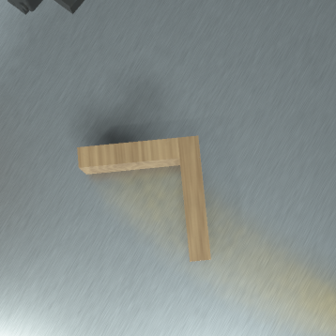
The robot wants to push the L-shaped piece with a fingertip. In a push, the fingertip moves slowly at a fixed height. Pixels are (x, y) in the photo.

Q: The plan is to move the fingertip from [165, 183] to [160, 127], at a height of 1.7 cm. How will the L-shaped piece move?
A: It slides along with almost no turn.

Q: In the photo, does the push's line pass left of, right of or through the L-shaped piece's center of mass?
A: Through it

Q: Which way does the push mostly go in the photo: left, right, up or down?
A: up
